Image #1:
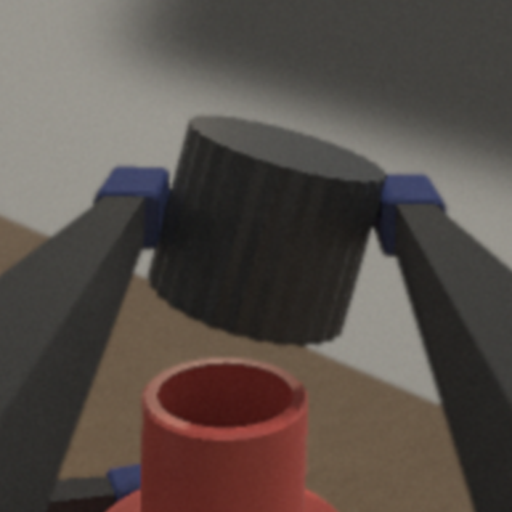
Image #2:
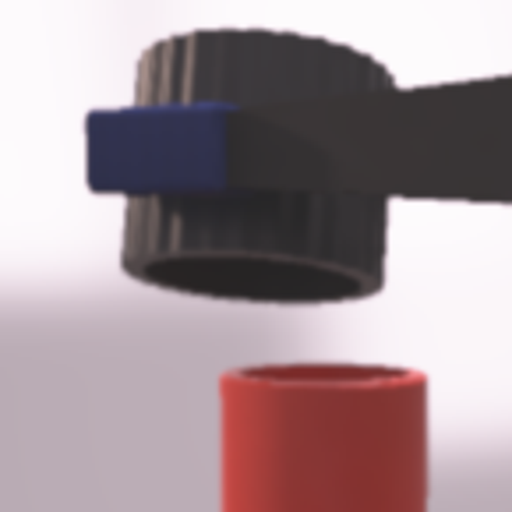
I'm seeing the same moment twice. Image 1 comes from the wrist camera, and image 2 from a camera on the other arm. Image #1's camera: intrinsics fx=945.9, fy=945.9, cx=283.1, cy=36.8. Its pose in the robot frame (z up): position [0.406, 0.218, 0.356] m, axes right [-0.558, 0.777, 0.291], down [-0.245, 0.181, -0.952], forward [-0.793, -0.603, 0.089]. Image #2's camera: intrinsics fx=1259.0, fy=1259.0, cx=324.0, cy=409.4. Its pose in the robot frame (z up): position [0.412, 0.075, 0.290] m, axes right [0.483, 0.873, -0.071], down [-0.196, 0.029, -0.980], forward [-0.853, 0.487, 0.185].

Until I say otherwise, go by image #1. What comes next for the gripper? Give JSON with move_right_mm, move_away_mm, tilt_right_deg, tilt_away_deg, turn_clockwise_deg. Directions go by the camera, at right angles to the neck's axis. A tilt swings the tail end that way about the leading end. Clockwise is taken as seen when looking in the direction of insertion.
{"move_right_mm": -2.6, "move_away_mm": -9.6, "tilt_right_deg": -14, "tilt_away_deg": -1, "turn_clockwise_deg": 0}
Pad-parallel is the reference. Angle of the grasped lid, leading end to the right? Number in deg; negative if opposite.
-14
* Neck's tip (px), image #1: (225, 393)
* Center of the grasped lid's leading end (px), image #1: (245, 298)
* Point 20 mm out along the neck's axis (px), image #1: (228, 252)
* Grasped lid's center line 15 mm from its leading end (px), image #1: (272, 202)
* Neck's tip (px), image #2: (324, 372)
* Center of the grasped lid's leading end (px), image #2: (253, 280)
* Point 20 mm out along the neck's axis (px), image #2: (324, 186)
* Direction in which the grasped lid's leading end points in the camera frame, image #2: [-0.07, 0.99, -0.10]
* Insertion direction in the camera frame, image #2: [0.00, 0.99, 0.14]
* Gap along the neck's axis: 10 mm
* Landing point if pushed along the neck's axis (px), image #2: (253, 366)
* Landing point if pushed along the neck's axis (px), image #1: (244, 362)
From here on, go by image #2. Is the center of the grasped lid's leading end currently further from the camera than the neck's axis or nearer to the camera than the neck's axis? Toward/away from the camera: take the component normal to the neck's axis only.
Further
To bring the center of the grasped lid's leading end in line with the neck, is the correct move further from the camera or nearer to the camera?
Nearer
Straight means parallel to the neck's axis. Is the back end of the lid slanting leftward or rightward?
It slants rightward.
